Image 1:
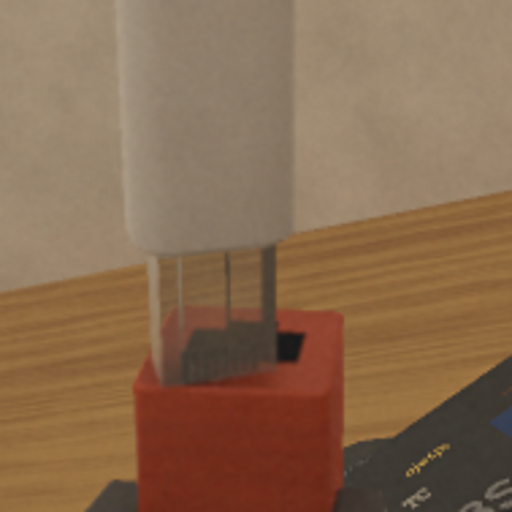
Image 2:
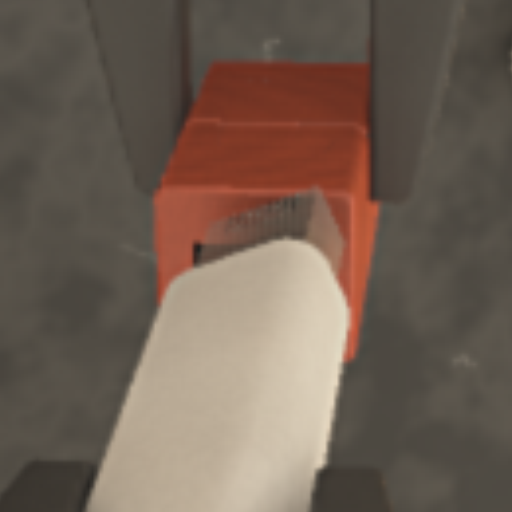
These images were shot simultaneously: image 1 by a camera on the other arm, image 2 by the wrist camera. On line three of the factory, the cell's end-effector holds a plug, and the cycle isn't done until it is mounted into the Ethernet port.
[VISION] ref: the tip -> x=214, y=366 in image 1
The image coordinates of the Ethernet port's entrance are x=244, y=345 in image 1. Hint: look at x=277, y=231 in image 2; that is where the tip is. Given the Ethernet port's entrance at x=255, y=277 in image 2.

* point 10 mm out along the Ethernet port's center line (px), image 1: x=243, y=258
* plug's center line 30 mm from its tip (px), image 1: x=207, y=85
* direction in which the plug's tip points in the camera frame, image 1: [-0.04, 0.95, 0.31]
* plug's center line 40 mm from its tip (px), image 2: x=215, y=464
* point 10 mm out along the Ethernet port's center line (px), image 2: x=241, y=328
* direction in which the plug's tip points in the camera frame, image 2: [0.00, -0.32, 0.95]
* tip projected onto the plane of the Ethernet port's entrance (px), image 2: x=278, y=231
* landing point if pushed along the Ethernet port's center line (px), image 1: x=214, y=367
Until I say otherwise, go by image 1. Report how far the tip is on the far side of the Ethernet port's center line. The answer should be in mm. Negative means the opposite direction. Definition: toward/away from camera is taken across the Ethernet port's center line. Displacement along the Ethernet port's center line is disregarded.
-4.7
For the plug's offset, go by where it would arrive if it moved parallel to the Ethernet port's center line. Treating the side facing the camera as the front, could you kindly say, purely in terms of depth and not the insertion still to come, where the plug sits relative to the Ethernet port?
In front of it
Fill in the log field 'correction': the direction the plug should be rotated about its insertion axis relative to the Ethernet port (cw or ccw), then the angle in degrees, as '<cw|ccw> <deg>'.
cw 22.4
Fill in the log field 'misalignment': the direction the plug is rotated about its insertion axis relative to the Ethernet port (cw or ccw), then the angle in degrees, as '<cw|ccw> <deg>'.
ccw 22.4
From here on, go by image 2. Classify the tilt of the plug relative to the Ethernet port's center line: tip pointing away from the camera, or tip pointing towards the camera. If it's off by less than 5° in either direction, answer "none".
none
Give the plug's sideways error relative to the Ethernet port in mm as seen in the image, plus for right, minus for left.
+0.9 mm
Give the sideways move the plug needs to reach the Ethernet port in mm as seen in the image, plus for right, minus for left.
-0.9 mm
